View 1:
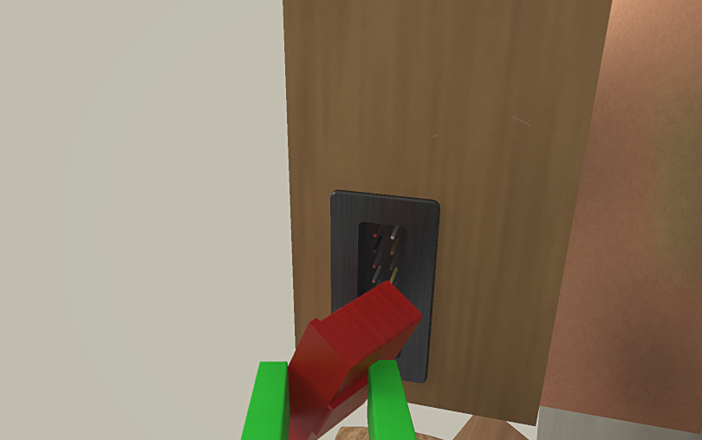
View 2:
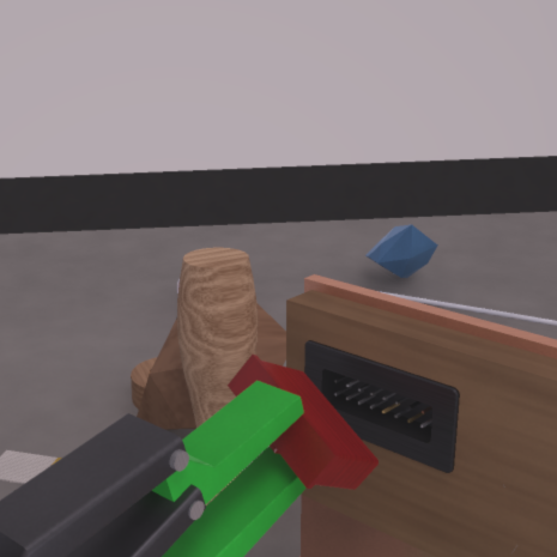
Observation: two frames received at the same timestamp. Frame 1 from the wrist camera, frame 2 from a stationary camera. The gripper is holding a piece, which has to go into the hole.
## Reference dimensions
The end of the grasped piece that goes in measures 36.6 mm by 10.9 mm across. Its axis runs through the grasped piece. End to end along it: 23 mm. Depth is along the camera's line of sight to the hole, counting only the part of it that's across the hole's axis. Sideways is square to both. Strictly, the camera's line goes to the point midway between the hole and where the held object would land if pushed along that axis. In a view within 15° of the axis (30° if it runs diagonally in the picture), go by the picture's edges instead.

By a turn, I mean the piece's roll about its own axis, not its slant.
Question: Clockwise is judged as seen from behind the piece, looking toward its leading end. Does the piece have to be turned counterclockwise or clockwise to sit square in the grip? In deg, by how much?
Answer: counterclockwise, 25 deg
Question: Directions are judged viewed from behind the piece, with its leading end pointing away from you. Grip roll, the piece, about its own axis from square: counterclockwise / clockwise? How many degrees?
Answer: clockwise, 25 deg
